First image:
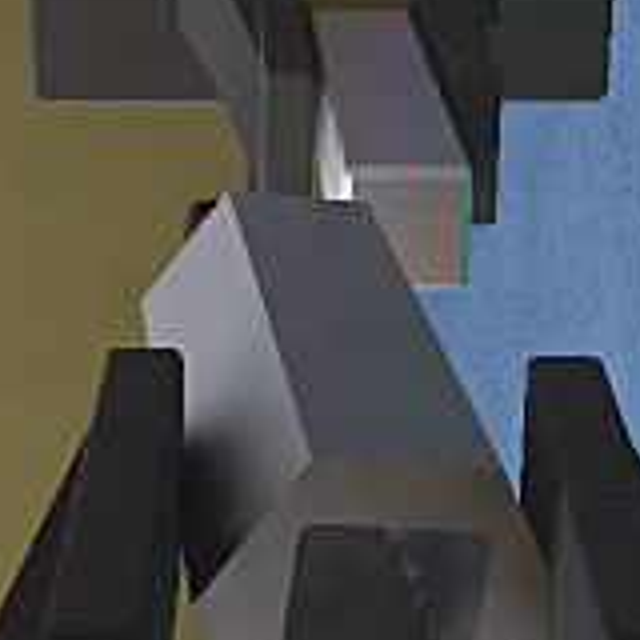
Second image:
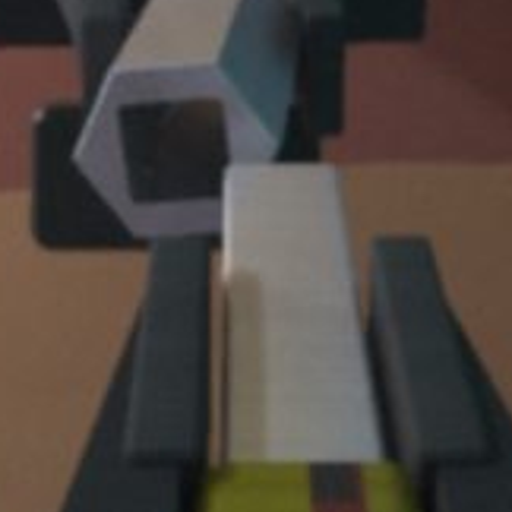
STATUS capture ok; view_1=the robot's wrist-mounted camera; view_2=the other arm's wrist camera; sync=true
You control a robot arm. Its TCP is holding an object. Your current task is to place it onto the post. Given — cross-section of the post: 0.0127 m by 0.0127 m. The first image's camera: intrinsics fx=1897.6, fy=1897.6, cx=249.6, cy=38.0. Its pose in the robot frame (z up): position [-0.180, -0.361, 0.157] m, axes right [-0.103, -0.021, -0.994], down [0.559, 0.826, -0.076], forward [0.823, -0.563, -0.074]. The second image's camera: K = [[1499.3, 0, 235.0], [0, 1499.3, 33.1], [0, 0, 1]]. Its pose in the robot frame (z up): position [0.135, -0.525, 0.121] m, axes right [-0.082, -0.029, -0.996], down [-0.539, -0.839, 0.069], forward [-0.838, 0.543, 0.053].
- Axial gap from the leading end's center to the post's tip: 12 mm

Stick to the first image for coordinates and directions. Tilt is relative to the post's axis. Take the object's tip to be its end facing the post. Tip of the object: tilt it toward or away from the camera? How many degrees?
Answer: Away, 1.8°

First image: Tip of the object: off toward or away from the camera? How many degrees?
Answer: Toward, 1.8°

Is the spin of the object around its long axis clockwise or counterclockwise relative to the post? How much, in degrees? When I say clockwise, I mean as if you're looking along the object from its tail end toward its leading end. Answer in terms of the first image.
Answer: Clockwise, 6.8°

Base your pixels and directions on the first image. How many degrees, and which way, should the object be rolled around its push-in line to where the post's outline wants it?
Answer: 6.8° counterclockwise.
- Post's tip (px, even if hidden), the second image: (280, 213)
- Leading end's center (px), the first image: (281, 310)
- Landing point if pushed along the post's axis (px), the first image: (277, 262)

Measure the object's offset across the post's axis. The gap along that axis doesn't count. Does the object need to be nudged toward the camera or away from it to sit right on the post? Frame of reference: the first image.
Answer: Toward it

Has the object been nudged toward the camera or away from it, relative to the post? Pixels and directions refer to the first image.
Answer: Away from it
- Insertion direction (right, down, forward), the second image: [0.00, 0.29, -0.96]
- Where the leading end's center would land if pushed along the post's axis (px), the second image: (172, 188)
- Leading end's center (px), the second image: (175, 151)
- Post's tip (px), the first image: (406, 232)
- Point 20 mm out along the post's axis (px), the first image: (429, 315)

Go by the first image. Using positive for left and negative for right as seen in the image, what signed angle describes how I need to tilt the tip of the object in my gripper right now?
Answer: -5.6°

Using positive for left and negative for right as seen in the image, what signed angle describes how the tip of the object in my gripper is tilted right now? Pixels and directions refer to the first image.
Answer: 5.6°
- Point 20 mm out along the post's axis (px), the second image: (276, 150)
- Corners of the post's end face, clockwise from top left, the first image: (351, 179), (464, 179), (459, 284), (349, 284)
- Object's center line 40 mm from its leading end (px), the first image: (358, 541)
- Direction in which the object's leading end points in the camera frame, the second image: [-0.10, 0.30, -0.95]
